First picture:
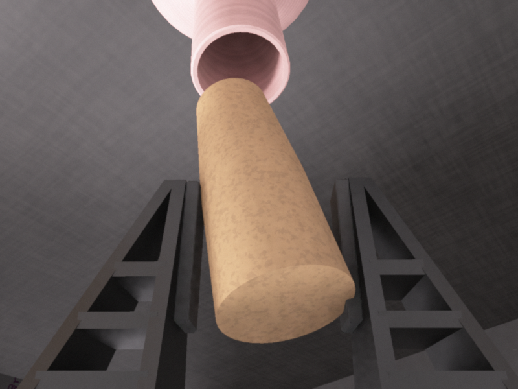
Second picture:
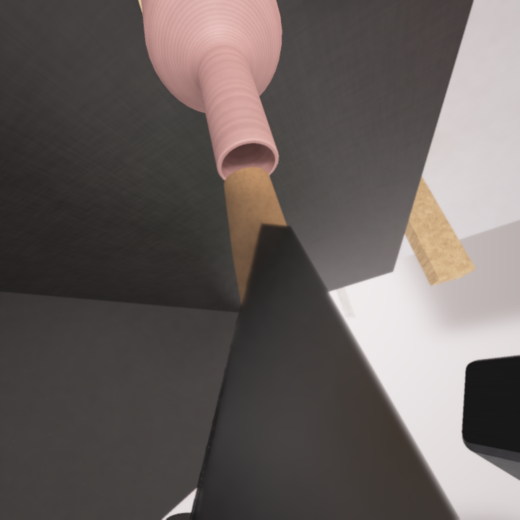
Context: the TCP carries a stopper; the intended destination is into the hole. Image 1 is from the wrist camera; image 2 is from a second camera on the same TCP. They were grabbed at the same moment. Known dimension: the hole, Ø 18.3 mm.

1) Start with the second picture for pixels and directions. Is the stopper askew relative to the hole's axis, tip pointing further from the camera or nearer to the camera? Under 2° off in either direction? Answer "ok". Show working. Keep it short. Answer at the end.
If it were straight, the stopper would be seen about 52° from end-on
It's seen about 59° from end-on
Its tail end leans 59 - 52 = 7° further from the camera, so its tip points nearer to the camera
Answer: Nearer

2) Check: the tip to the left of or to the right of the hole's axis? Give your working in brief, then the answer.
Tip at (246, 181), hole at (248, 165)
Gap along the axis ≈ 8.6 mm
Pushed straight in, it lands at (241, 160)
Its miss has a component of 5.8 px to the left
Scale that way ≈ 3.06 px/mm
Offset = 5.8 / 3.06 = 1.9 mm
Answer: Left

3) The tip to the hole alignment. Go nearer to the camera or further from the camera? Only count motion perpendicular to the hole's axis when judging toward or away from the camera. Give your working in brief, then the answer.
The second picture: tip at (246, 181), hole at (248, 165)
The first picture: tip at (232, 109), hole at (241, 73)
Let g be the gap along the axis, d the offset away from the second picture's camera, and s the offset to the right in the second picture
s ≈ -1.9 mm
In the second picture it looks 4.3 mm out along the axis: 0.75 g + 0.66 d + 0.01 s = 4.3
In the first picture it looks -2.5 mm across the axis (right is positive): 0.96 d - 0.29 s = -2.5
Solving: g = 8.6 mm, d = -3.2 mm
Answer: Further

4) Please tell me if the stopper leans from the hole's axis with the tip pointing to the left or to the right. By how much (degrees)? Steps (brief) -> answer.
Tip at (246, 181)
10 mm back along its center line: (253, 210)
If it were straight, that would be at (253, 208)
The difference has a component of 0.7 px to the left
At about 3.36 px/mm, that's 0.7 / 3.36 = 0.2 mm
Its tail end leans asin(0.2 / 10) = 1° that way, so its tip points to the right
Answer: 1° right
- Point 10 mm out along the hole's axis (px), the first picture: (243, 101)
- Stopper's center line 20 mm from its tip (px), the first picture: (250, 176)
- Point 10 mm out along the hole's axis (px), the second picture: (255, 189)
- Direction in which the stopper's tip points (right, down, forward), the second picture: [-0.22, -0.95, 0.23]
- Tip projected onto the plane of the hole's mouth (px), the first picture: (230, 85)
